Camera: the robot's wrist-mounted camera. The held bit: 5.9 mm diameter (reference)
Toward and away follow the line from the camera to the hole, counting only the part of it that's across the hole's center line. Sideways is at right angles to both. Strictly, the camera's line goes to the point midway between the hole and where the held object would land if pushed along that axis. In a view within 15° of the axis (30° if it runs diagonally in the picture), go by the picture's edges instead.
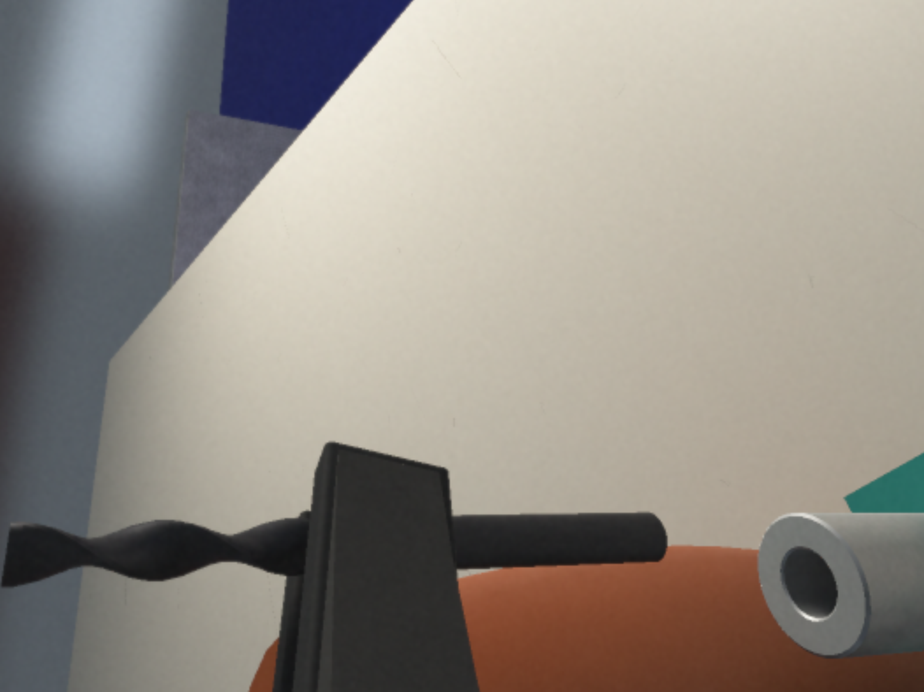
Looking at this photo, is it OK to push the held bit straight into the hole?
No. Swing the held bit's tail end 3° to the near side, pivoting on its leading end. Shift the held bit 6 mm toward the bottom of the picture and 11 mm to the near side. Then push it straight in.
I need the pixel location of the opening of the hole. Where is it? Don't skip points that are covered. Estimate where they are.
[808, 583]
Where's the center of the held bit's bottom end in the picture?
[655, 536]
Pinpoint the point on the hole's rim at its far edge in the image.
[783, 582]
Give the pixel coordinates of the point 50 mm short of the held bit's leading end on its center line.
[290, 546]
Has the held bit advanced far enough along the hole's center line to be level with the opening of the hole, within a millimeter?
No
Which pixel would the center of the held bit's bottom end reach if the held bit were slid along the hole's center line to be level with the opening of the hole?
[732, 536]
